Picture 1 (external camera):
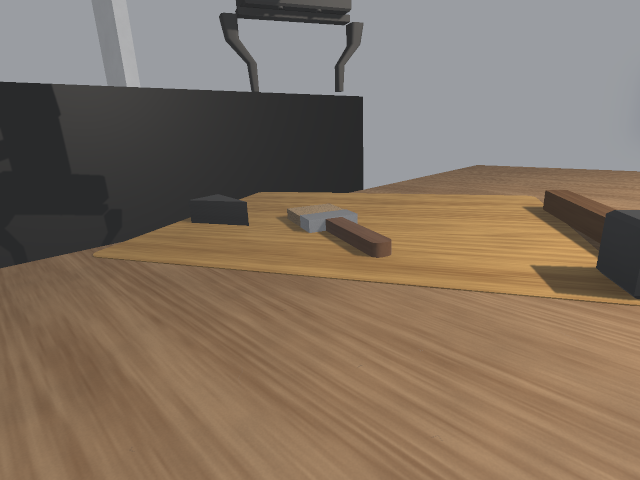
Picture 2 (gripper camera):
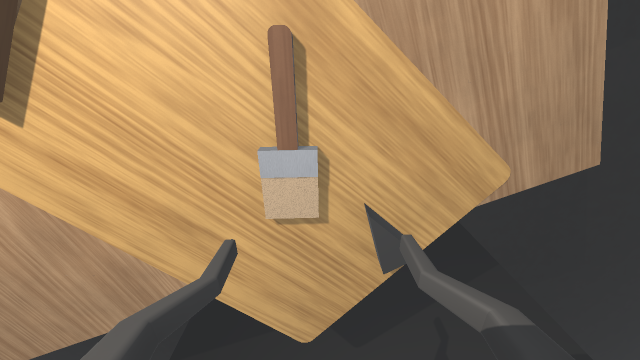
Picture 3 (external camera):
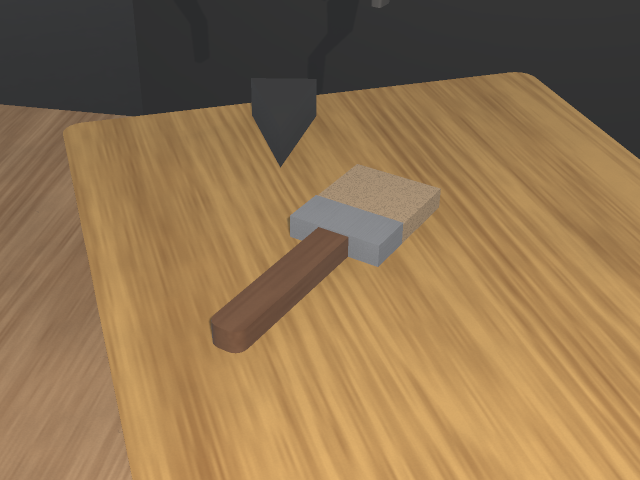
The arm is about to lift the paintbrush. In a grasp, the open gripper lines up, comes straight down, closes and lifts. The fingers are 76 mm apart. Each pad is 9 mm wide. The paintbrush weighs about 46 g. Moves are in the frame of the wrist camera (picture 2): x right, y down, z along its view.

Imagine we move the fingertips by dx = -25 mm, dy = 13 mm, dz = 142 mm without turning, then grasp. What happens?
The fingers miss it, and close on air.
